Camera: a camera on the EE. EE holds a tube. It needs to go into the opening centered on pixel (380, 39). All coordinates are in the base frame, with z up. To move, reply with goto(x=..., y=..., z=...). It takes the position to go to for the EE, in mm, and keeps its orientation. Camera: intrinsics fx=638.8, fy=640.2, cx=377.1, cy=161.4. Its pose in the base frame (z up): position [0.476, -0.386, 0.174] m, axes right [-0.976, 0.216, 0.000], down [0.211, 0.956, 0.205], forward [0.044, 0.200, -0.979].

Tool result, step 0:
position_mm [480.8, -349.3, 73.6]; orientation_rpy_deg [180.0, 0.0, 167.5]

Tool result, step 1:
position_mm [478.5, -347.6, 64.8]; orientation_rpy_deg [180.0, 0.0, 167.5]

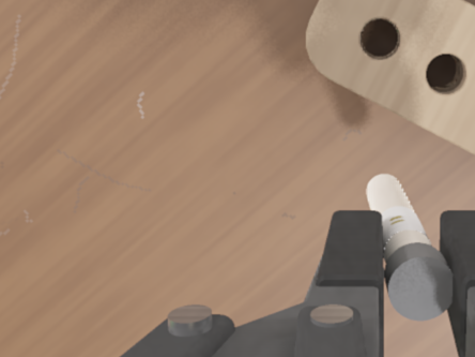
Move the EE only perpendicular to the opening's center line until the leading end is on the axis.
goto(x=471.8, y=-381.8, z=64.8)

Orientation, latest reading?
[180.0, 0.0, 167.5]
